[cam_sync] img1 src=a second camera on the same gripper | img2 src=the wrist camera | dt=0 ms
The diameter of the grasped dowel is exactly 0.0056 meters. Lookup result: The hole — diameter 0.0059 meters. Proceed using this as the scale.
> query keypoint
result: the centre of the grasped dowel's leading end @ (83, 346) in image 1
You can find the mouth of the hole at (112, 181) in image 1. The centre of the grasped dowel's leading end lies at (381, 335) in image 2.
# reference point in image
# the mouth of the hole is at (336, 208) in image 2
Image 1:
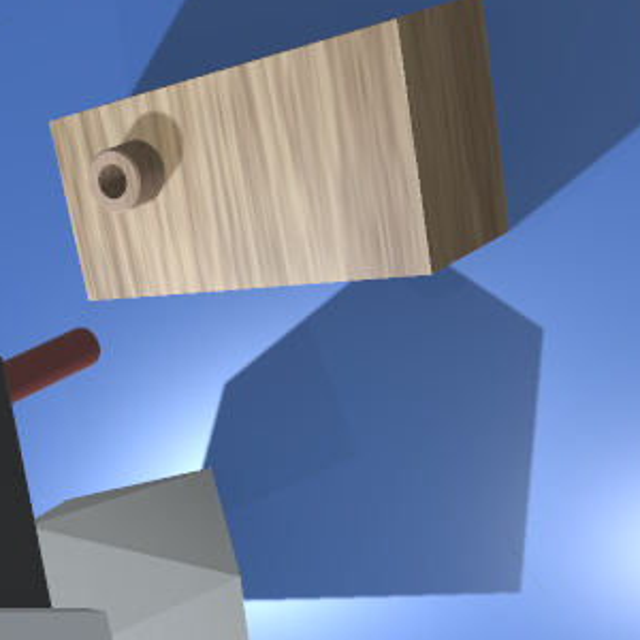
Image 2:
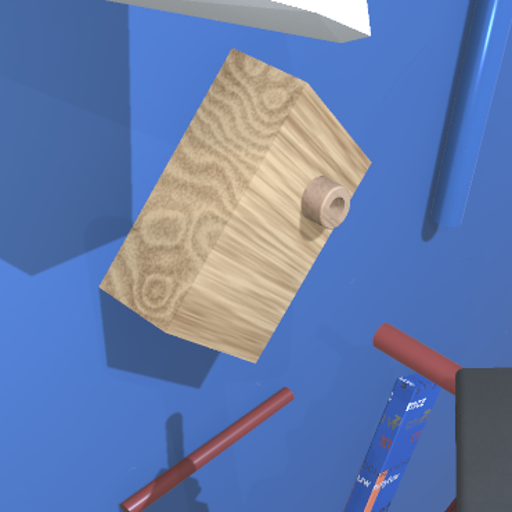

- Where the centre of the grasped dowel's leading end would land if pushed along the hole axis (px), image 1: (243, 271)
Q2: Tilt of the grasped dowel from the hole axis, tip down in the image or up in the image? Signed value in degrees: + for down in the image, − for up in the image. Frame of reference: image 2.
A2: 0
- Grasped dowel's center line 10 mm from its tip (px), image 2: (420, 358)
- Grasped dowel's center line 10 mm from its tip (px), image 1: (32, 370)
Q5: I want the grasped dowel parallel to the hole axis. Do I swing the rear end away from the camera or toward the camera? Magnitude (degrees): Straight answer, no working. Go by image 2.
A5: 0°
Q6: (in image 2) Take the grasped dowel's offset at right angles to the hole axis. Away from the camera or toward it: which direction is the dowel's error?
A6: Toward the camera.
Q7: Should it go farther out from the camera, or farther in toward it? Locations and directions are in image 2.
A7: Farther out from the camera, 19 mm.
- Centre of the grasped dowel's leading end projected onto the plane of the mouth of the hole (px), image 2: (252, 258)
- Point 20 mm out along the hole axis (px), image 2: (401, 243)
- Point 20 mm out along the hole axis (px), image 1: (29, 211)
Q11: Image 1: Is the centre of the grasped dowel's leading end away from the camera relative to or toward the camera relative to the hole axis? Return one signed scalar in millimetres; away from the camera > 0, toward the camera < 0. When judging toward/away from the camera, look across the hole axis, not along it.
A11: -17
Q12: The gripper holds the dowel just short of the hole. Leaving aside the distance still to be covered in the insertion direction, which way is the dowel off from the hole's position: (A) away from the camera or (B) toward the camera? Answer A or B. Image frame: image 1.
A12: B
